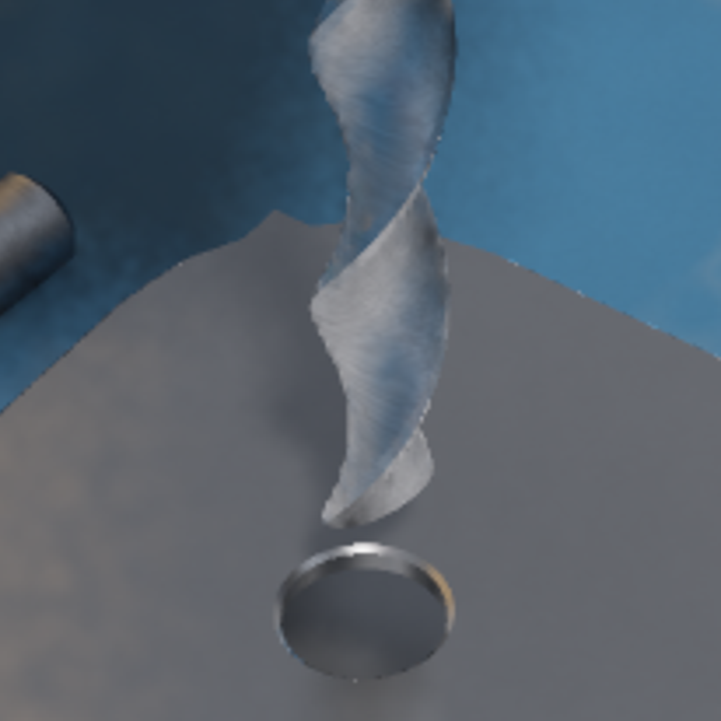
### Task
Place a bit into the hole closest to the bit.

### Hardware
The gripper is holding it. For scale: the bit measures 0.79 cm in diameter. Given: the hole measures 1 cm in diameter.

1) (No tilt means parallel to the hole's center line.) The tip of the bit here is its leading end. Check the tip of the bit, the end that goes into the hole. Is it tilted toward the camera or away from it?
Away from it

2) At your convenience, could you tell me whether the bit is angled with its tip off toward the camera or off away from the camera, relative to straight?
Away

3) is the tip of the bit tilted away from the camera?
yes

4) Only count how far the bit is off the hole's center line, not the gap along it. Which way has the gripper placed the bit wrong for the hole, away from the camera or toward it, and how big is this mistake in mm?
Away from the camera, 1.8 mm.

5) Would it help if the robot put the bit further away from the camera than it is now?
No

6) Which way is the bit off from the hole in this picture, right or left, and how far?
Right, 0.7 mm
